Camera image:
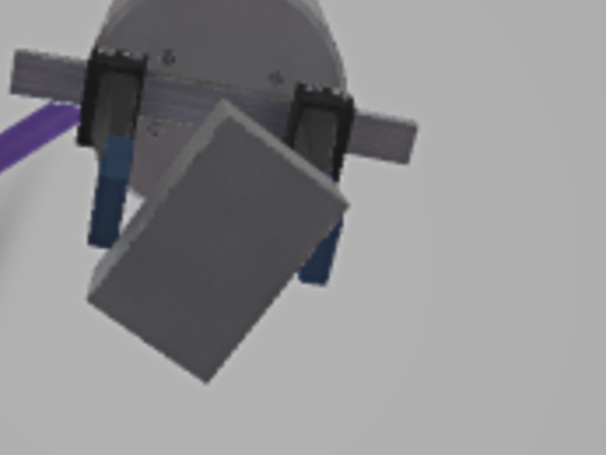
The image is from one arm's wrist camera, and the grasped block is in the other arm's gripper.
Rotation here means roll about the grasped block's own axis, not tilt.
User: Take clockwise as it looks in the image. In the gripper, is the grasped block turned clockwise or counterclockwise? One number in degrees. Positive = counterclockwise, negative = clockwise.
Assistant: -27
